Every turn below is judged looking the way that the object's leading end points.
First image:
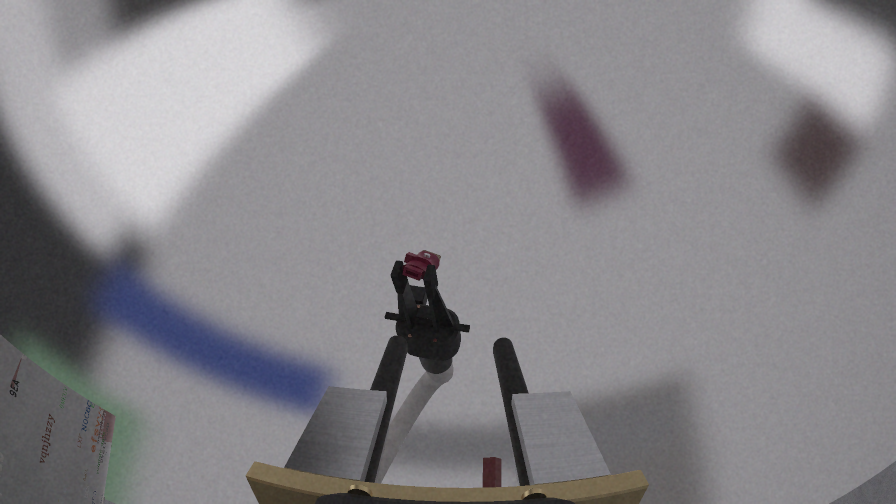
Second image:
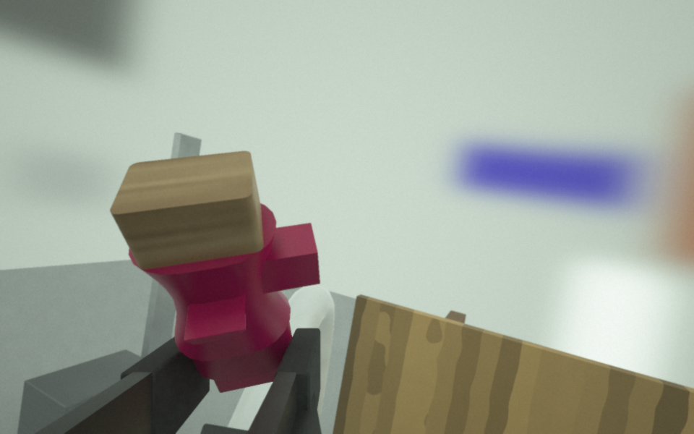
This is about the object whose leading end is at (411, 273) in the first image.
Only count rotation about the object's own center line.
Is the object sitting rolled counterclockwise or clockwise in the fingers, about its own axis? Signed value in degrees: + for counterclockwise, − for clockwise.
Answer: +13
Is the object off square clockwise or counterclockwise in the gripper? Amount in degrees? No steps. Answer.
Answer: counterclockwise, 13°
